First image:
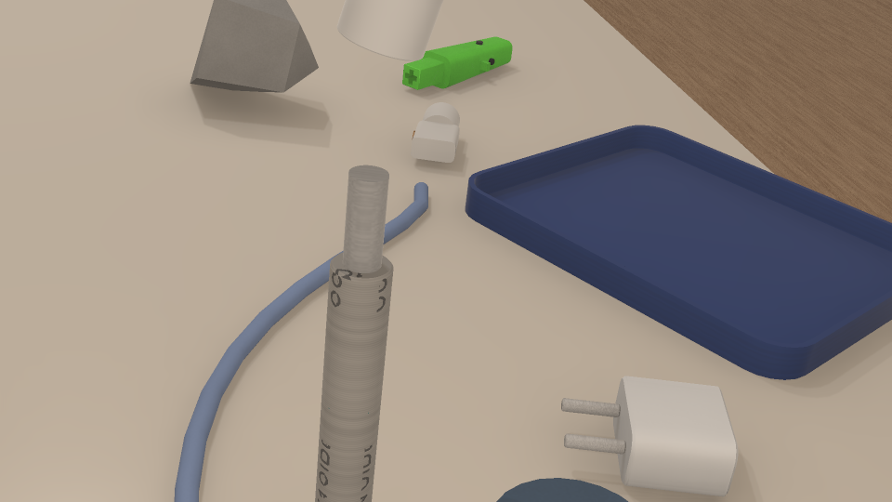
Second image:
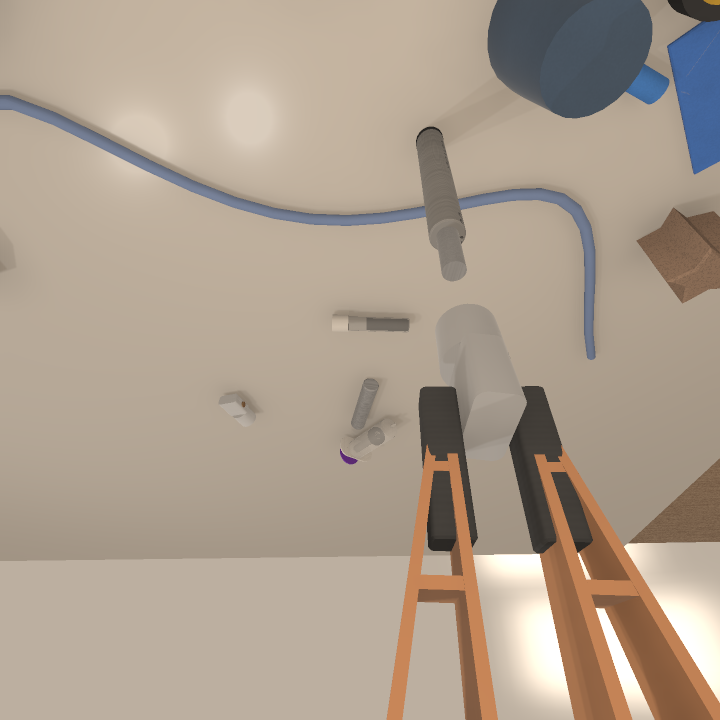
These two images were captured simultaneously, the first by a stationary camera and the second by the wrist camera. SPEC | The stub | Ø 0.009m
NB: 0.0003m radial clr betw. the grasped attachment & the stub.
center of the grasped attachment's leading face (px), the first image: [380, 42]
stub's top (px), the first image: [369, 173]
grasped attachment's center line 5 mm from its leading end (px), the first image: [387, 19]
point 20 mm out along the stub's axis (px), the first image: [375, 87]
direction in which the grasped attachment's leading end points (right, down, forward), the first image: [-0.34, 0.85, 0.40]
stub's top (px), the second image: [454, 271]
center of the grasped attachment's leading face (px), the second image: [465, 330]
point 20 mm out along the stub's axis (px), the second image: [461, 309]
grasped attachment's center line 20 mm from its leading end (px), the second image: [475, 368]
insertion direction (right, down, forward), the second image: [0.04, -0.77, 0.64]
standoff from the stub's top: 30 mm
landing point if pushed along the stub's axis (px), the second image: [454, 271]
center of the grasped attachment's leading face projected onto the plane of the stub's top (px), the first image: [369, 173]

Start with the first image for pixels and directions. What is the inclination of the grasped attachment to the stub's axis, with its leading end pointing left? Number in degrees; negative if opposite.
14

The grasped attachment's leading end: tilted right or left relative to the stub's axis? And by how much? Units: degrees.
14 degrees left

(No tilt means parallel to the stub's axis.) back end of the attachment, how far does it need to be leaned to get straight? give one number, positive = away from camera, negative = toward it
-3°

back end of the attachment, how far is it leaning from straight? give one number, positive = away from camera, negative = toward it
+3°
